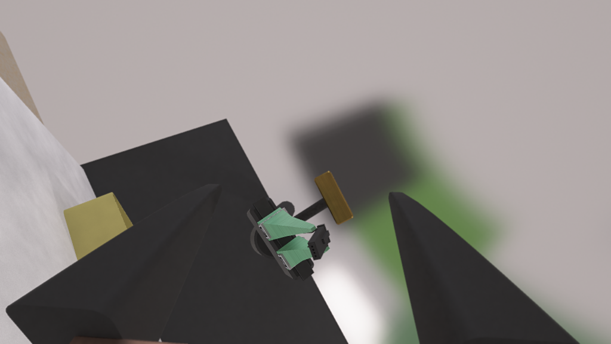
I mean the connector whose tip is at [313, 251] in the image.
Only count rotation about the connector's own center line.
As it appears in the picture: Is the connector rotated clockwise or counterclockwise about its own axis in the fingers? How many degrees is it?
Clockwise, 16.1 deg

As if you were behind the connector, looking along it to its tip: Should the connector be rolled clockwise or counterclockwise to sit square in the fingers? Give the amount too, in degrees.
Clockwise, 16.1 deg

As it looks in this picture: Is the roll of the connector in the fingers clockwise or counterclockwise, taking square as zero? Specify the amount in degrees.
Clockwise, 16.1 deg
